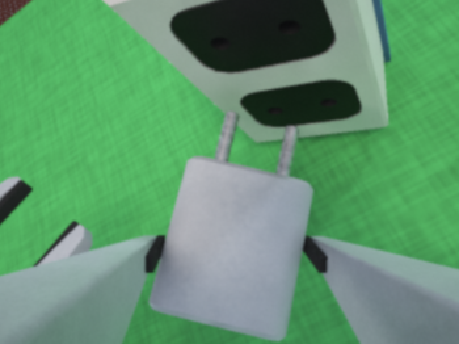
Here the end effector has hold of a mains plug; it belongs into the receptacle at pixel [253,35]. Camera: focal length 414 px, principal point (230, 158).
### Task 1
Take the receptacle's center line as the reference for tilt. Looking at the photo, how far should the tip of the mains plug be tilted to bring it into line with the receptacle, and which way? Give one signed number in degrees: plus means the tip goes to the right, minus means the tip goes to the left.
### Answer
-11°
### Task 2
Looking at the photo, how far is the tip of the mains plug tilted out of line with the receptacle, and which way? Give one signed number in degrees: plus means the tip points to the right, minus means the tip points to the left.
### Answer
11°
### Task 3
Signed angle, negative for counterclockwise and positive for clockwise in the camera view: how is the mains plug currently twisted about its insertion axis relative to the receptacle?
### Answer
27°
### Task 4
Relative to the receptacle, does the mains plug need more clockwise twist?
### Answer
No.
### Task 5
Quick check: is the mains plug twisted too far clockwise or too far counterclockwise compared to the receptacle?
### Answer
clockwise
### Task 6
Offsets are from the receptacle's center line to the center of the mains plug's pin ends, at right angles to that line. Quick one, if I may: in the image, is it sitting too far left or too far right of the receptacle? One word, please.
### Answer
right
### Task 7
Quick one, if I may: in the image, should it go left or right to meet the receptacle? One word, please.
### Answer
left
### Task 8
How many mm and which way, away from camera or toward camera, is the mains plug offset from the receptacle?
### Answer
27.4 mm away from the camera.
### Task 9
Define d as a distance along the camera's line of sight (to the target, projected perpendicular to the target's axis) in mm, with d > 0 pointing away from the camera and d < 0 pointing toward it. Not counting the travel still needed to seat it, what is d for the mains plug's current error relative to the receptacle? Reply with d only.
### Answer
27.4
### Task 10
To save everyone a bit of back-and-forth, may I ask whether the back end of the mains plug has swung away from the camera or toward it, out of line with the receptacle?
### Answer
Away
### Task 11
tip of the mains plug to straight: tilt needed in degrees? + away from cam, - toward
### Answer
+3°
